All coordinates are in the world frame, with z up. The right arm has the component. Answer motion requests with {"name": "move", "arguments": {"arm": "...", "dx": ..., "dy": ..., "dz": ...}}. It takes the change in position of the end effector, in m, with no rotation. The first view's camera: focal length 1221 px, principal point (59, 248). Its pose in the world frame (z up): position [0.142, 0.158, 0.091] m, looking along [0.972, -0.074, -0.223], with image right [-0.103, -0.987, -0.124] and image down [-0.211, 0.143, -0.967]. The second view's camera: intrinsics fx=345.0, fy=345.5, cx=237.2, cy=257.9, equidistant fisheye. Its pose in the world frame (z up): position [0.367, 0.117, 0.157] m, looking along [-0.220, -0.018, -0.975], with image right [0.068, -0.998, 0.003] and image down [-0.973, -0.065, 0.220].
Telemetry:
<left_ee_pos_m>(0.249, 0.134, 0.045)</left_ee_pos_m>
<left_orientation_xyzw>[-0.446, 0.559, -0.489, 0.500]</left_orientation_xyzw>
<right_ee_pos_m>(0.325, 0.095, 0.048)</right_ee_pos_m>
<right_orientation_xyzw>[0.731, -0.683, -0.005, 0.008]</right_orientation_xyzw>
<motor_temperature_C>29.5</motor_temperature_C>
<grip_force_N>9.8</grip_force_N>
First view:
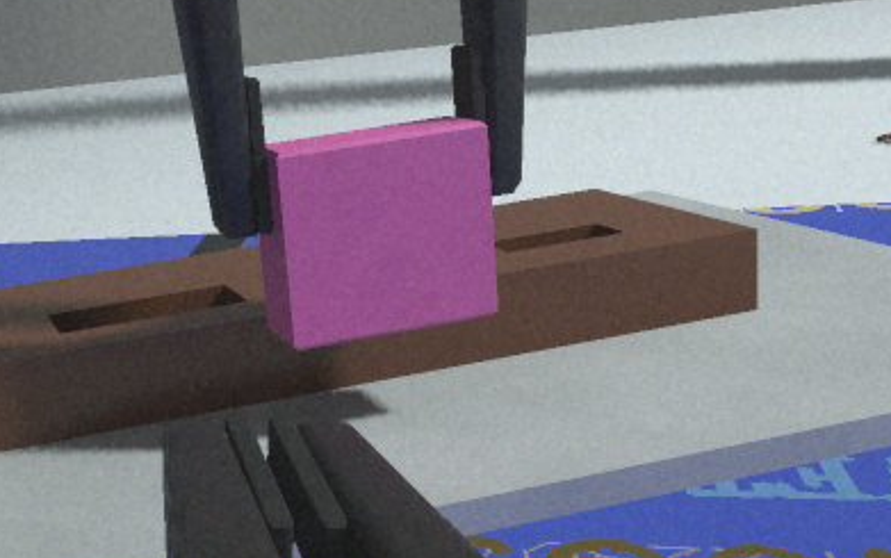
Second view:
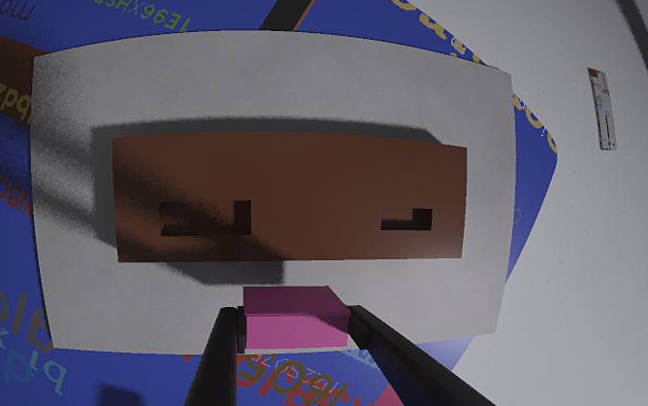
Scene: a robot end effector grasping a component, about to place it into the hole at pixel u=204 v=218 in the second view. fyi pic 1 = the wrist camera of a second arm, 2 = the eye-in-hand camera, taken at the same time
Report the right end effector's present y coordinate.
0.095

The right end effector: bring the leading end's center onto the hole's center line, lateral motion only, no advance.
{"name": "move", "arguments": {"arm": "right", "dx": 0.030, "dy": 0.033, "dz": 0.000}}
